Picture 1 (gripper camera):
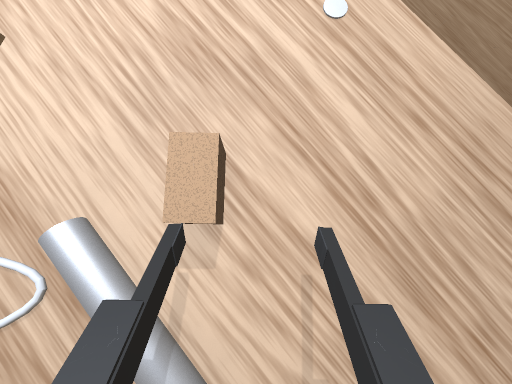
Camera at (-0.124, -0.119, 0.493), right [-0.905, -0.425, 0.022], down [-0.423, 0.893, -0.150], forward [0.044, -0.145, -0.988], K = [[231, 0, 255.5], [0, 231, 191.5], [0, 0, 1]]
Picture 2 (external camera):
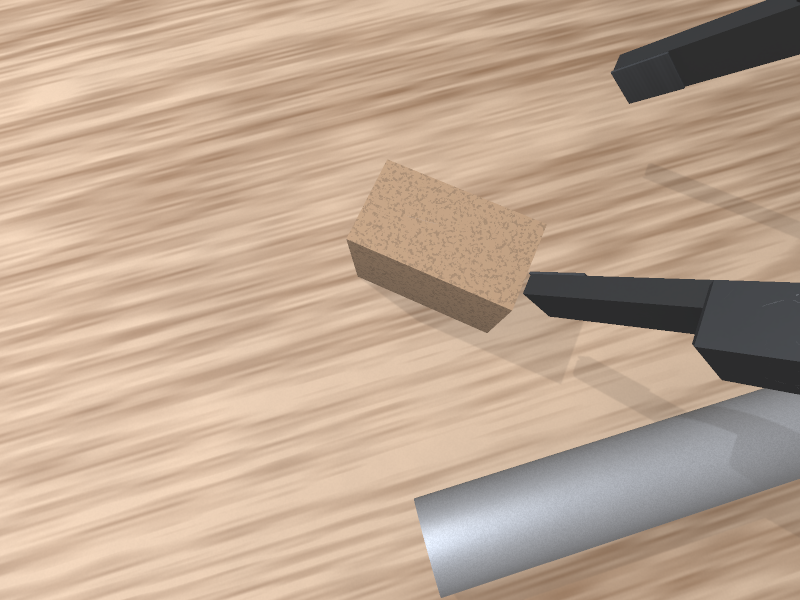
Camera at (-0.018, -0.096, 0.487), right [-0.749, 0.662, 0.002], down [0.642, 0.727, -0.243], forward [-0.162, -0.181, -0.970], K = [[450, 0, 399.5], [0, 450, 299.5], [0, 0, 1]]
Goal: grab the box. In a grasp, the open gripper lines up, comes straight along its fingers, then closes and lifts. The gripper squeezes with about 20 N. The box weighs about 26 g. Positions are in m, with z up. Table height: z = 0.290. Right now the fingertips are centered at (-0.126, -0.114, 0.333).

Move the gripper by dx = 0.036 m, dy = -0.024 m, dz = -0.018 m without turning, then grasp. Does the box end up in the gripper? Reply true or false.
true
